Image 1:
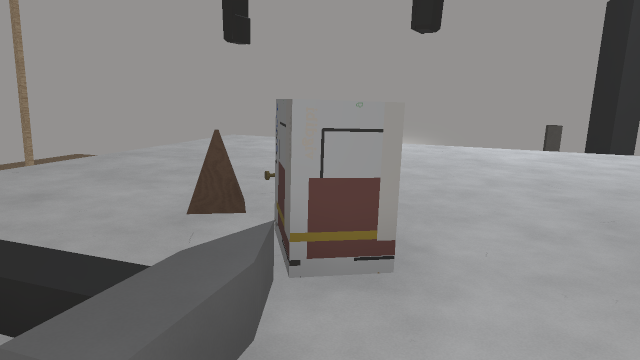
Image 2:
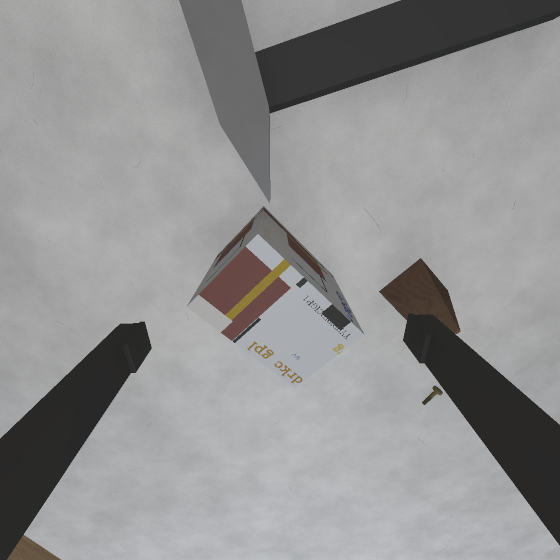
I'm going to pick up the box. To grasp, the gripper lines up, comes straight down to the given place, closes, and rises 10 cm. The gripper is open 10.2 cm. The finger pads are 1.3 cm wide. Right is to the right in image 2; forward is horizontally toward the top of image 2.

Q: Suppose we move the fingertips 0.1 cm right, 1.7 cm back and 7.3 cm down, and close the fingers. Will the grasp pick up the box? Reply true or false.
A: true

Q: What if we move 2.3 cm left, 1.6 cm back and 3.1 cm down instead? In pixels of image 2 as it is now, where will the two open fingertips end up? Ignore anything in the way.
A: [136, 325] and [330, 319]

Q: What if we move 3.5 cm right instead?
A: [237, 333] and [490, 325]
